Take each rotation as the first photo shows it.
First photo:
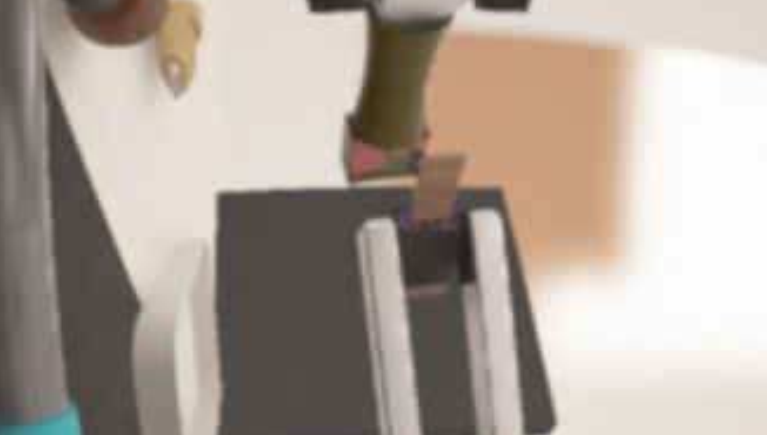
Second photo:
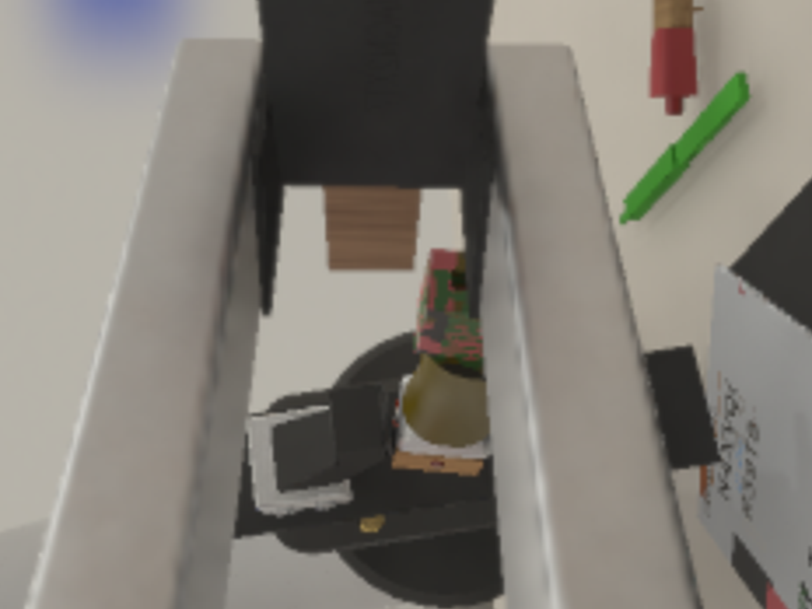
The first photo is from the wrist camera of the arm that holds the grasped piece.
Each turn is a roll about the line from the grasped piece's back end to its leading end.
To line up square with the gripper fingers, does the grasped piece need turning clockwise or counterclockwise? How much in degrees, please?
clockwise, 13°

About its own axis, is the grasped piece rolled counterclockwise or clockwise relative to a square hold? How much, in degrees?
counterclockwise, 13°
